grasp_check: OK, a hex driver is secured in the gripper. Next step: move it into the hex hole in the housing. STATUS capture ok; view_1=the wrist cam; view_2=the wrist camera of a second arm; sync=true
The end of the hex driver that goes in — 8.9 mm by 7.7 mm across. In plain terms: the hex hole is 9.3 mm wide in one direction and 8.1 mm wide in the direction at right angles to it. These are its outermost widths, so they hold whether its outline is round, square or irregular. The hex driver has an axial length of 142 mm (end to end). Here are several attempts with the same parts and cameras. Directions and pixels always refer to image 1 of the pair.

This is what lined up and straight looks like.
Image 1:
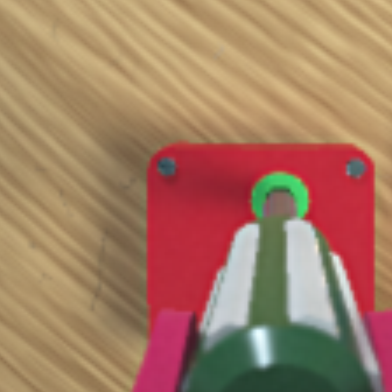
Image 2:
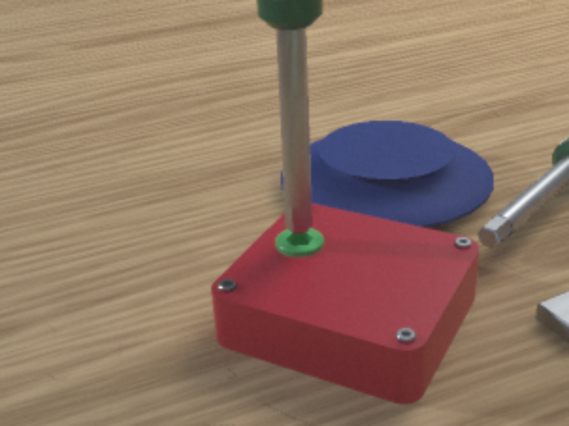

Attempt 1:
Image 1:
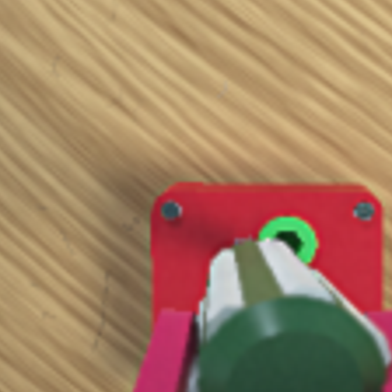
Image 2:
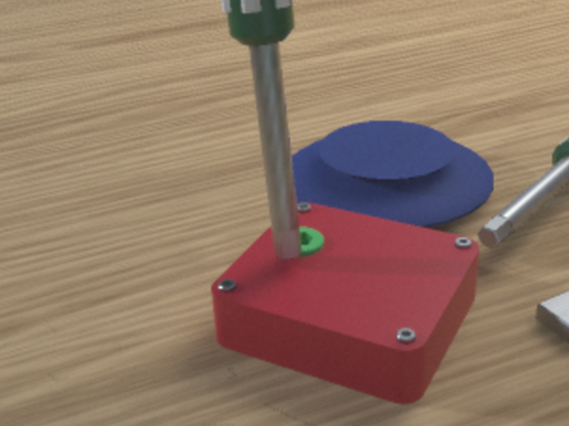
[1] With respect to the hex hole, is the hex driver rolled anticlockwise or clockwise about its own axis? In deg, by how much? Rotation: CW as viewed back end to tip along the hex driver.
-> anticlockwise, 9.1 degrees
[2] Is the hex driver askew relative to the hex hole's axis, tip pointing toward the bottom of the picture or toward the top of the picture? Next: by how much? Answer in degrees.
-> down, 6.5 degrees
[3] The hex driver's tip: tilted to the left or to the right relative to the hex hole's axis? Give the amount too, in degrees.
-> left, 4.3 degrees
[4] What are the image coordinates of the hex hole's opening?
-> (286, 244)
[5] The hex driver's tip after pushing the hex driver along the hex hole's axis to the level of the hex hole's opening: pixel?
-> (246, 250)

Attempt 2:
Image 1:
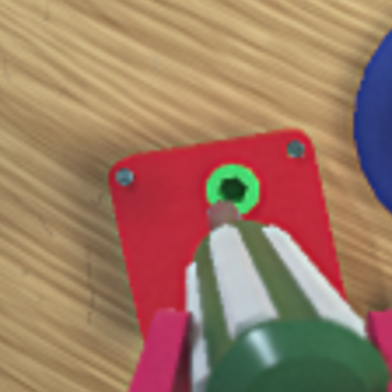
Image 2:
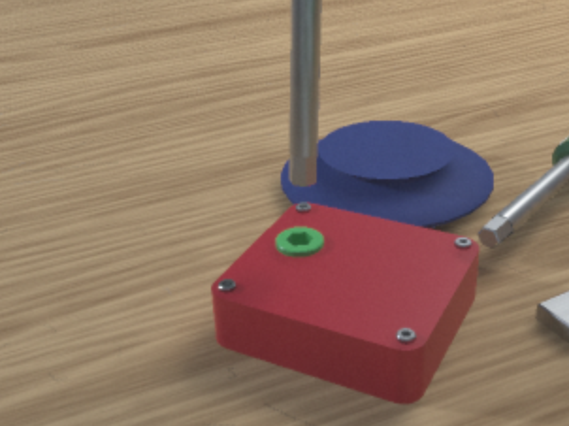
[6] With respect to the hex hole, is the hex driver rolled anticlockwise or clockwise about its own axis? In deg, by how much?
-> clockwise, 20.7 degrees
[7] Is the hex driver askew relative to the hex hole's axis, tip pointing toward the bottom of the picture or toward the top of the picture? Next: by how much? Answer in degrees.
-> down, 1.7 degrees
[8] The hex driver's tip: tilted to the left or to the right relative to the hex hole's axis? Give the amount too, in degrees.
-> left, 7.1 degrees
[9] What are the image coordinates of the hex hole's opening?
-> (232, 190)
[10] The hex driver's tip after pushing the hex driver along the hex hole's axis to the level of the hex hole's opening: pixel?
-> (227, 201)
